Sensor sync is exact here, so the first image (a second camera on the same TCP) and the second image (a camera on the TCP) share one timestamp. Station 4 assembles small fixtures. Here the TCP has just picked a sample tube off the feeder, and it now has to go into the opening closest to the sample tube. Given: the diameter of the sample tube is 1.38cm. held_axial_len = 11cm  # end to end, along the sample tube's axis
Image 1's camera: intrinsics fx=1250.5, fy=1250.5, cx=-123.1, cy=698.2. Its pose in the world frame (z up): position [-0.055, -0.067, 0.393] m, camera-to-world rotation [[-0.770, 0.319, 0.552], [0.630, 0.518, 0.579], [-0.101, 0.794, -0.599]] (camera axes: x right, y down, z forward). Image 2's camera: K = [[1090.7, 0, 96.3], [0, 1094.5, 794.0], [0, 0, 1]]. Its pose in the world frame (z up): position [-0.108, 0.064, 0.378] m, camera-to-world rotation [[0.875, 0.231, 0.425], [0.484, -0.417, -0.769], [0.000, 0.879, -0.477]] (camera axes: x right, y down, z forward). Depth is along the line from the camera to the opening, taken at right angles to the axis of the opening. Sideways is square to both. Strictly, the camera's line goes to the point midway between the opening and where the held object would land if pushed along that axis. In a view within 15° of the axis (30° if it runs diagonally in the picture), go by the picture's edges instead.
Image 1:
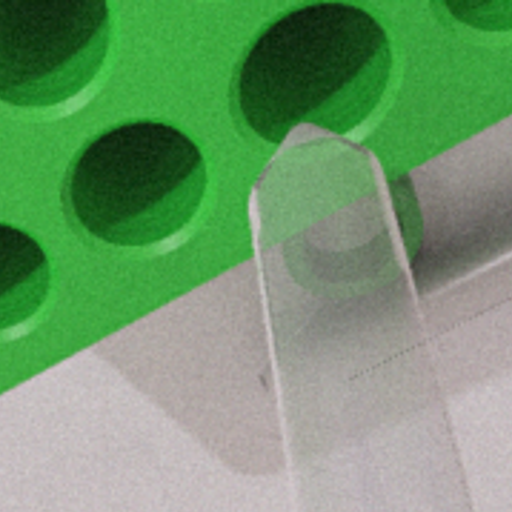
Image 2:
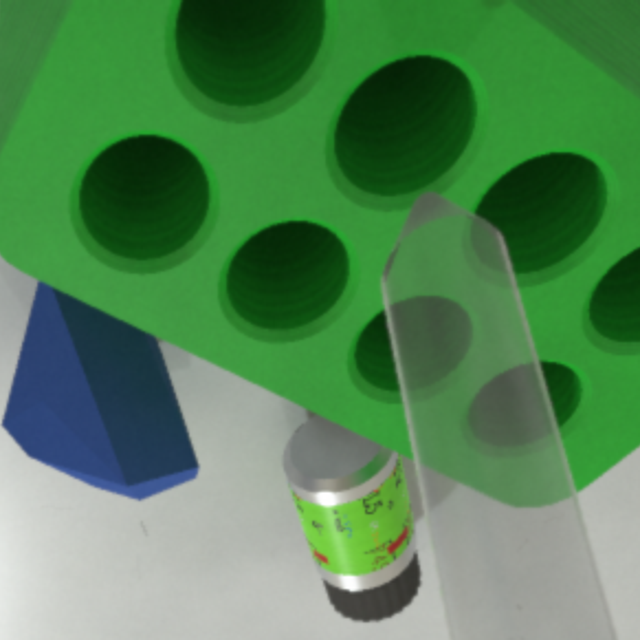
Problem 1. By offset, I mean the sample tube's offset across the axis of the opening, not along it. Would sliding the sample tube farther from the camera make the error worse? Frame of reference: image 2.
Yes
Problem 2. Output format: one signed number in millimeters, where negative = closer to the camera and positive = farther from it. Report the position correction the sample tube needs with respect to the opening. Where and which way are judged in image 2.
-2.3
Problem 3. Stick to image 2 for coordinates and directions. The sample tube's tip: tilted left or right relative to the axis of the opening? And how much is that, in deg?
Left, 0.2 deg
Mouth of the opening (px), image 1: [314, 83]
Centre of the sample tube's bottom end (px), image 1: [302, 137]
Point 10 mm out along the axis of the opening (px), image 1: [324, 128]
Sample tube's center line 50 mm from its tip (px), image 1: [365, 436]
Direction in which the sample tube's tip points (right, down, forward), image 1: [0.09, -0.80, 0.60]
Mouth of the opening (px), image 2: [405, 135]
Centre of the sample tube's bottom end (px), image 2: [427, 205]
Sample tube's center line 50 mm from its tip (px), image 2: [502, 521]
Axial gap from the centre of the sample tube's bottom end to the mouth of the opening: 10.9 mm
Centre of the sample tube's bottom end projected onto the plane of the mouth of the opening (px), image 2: [414, 150]
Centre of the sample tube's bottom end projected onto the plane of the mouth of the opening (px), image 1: [293, 89]
